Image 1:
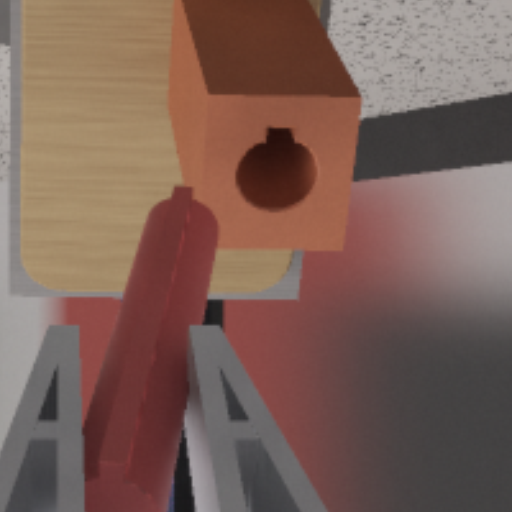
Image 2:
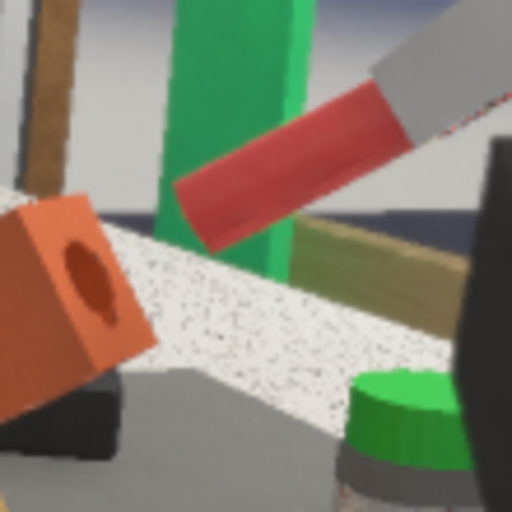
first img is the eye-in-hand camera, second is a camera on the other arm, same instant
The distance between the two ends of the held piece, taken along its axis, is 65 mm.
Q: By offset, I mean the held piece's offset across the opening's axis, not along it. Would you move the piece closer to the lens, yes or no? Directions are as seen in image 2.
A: Yes
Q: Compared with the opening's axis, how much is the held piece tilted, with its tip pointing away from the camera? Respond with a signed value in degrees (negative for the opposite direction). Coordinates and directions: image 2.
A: -12.1
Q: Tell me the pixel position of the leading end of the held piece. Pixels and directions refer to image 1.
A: [182, 229]
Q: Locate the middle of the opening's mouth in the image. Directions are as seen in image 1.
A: [277, 174]
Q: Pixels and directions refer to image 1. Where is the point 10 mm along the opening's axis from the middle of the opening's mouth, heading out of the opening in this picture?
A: [288, 204]
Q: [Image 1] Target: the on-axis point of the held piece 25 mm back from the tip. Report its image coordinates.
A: [160, 317]
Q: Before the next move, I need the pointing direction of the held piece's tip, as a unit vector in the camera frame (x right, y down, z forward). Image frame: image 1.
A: [0.21, -0.39, 0.90]
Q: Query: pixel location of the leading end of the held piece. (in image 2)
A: [190, 213]
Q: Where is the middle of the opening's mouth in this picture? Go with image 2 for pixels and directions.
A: [90, 277]
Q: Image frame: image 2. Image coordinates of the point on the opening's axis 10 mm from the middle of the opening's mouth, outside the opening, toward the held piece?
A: [142, 249]
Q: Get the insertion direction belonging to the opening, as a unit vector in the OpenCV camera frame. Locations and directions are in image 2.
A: [-0.75, 0.50, 0.43]
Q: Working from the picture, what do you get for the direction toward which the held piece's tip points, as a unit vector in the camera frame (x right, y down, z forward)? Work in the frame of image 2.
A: [-0.85, 0.48, 0.24]
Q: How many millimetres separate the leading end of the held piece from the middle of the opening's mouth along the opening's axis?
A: 13 mm
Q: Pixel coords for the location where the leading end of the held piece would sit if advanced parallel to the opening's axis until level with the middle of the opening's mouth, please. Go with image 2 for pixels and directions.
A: [125, 249]
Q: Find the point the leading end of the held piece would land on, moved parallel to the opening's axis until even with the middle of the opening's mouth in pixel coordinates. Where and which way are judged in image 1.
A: [174, 189]
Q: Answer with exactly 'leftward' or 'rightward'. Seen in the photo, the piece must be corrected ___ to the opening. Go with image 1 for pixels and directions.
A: rightward
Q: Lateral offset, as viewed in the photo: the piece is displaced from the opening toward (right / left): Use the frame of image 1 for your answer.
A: Left
